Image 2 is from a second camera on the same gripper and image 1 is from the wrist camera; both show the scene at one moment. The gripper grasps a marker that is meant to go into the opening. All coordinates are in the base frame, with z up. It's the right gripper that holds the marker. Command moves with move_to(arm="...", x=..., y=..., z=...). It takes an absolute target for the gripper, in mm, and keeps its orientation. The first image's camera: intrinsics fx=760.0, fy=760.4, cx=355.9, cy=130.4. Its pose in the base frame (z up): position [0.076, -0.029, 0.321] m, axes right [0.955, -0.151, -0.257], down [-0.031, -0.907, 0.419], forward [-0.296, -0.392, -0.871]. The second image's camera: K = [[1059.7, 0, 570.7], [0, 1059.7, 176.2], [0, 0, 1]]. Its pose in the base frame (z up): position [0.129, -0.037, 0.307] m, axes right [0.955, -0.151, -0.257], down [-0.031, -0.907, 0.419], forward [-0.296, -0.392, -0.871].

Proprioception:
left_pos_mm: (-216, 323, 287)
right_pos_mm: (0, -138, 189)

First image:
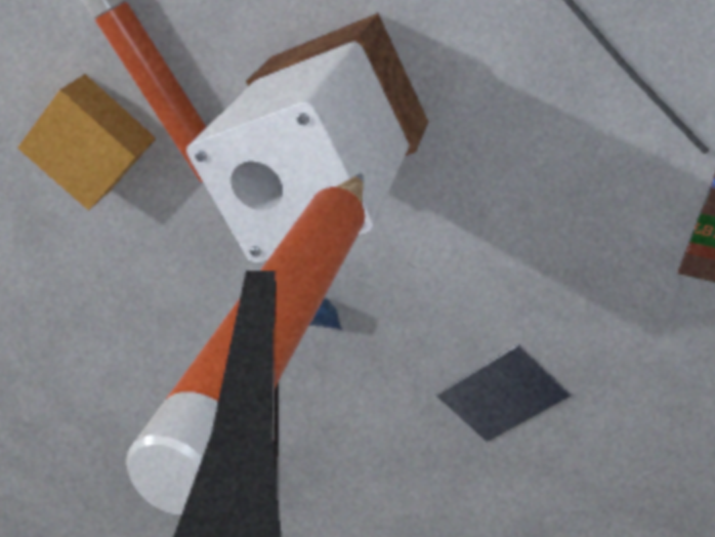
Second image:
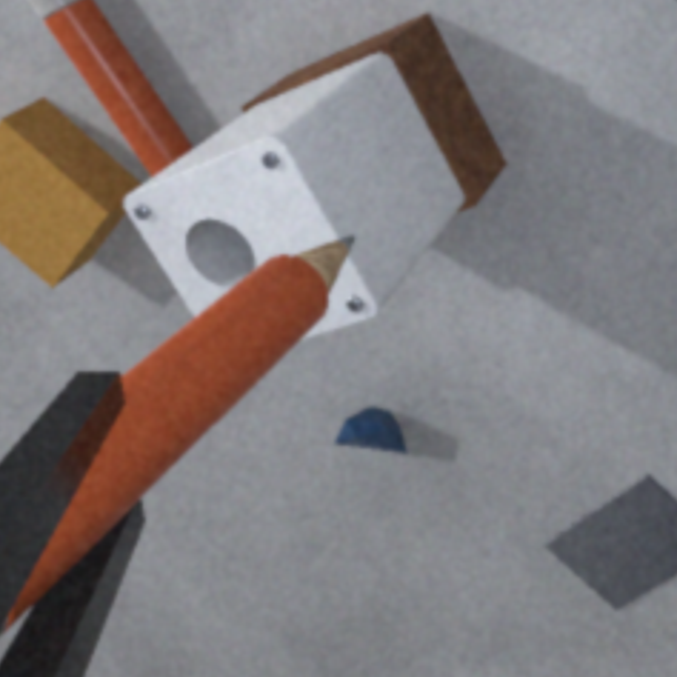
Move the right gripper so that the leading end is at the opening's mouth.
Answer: move_to(arm="right", x=-42, y=-144, z=186)
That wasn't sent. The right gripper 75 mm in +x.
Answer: move_to(arm="right", x=75, y=-138, z=189)
